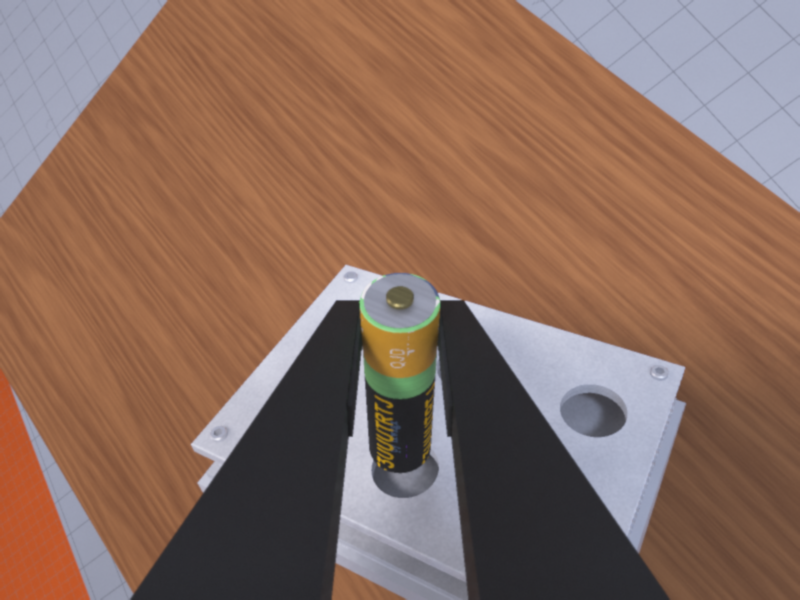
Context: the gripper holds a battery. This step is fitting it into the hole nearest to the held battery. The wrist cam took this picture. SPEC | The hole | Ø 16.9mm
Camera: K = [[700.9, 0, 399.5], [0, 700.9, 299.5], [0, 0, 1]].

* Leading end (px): (400, 446)
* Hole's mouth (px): (405, 467)
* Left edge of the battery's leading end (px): (369, 450)
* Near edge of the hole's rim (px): (410, 497)
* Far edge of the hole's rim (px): (400, 439)
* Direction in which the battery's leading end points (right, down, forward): [0.00, 0.67, 0.74]
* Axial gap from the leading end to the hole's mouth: 14.5 mm
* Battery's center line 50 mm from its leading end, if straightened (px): (371, 287)
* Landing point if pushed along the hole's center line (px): (406, 480)
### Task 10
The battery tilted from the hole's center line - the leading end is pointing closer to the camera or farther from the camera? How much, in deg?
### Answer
Farther, 5 degrees
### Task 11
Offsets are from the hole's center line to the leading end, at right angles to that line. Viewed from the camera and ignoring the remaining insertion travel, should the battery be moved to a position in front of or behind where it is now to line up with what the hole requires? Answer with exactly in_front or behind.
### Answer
behind
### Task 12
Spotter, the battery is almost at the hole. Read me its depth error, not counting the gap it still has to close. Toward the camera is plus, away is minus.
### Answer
+3.5 mm
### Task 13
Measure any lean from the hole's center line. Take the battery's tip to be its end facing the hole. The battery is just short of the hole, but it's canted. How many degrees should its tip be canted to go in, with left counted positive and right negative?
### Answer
-5°
